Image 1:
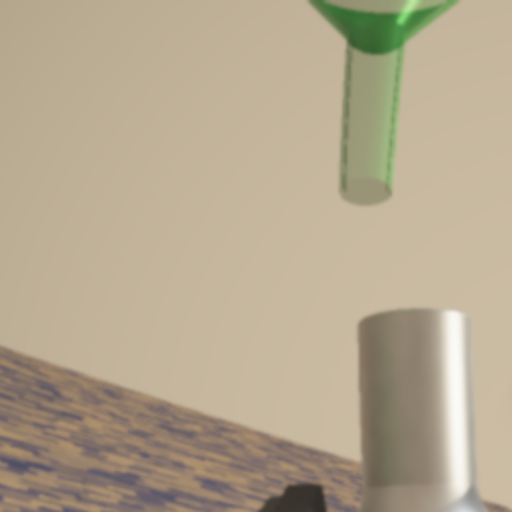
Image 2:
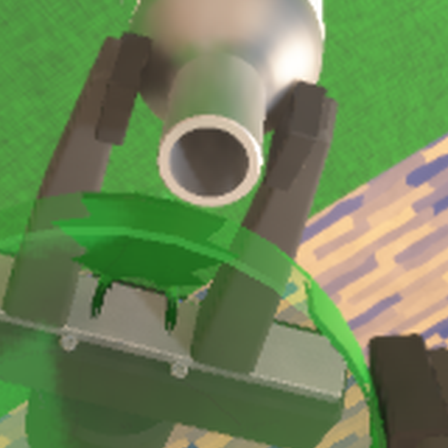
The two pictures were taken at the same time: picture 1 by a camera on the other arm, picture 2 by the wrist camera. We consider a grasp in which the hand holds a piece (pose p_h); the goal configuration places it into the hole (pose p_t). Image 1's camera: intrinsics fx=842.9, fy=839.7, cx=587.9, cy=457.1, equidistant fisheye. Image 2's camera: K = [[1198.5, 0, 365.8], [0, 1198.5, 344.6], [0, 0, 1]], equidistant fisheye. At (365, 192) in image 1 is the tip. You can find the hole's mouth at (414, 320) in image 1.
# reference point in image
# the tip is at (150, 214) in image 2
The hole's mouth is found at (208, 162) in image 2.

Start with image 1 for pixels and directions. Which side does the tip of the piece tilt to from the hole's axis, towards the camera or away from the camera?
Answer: towards
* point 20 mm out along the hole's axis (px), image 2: (201, 218)
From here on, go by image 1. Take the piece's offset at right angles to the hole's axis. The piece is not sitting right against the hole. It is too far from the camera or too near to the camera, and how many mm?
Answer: Too far from the camera, by 2.6 mm.
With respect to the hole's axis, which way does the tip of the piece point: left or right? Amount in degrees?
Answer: left, 1°
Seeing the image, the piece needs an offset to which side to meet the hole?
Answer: The right
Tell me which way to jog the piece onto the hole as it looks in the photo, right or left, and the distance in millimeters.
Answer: Right, 8.6 millimeters
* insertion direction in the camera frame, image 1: [0.05, 1.00, -0.04]
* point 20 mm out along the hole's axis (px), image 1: (413, 211)
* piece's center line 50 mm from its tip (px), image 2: (128, 346)
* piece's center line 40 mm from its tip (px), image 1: (376, 33)
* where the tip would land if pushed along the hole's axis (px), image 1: (365, 324)
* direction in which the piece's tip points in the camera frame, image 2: [-0.11, -0.44, 0.89]
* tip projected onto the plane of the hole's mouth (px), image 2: (164, 144)
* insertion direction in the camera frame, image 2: [-0.04, -0.61, 0.79]
